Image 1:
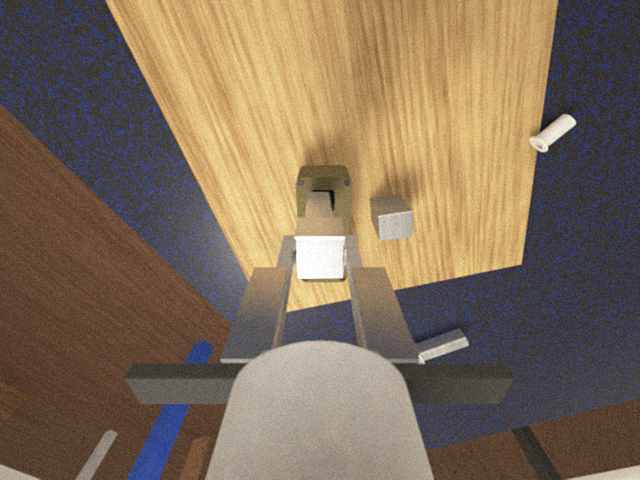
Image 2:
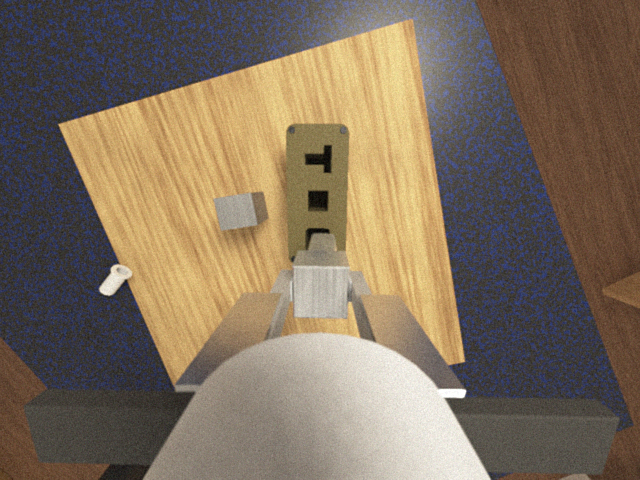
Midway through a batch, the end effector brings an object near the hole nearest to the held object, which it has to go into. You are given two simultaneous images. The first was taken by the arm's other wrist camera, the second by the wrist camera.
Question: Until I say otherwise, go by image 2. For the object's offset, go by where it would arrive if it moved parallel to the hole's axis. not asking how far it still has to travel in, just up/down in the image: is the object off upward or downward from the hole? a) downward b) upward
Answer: a

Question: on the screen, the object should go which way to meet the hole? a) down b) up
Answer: b

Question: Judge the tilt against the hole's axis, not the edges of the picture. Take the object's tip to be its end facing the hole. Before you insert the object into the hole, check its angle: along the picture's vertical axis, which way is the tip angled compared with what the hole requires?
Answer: Up

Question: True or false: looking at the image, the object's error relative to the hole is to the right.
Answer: True
